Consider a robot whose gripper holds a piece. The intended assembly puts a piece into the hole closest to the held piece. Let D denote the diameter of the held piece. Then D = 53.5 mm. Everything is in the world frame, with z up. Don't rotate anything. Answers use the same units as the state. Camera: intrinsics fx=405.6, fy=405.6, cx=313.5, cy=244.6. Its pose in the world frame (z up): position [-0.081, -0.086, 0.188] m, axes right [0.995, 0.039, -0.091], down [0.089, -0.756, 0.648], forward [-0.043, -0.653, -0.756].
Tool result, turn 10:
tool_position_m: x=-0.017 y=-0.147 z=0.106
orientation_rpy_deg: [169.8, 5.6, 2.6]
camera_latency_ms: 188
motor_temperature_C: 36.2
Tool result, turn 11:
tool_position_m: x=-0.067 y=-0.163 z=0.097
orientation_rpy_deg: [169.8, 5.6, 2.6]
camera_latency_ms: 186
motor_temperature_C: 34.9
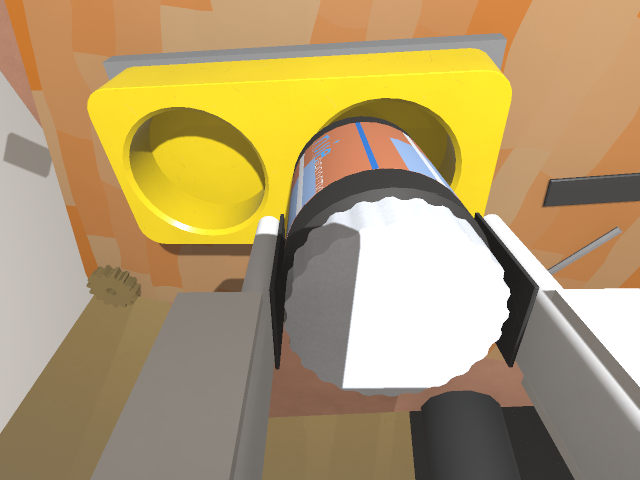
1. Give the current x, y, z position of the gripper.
x=-0.067 y=-0.163 z=0.097

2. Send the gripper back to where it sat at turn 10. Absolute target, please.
x=-0.017 y=-0.147 z=0.106

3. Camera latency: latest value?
186 ms
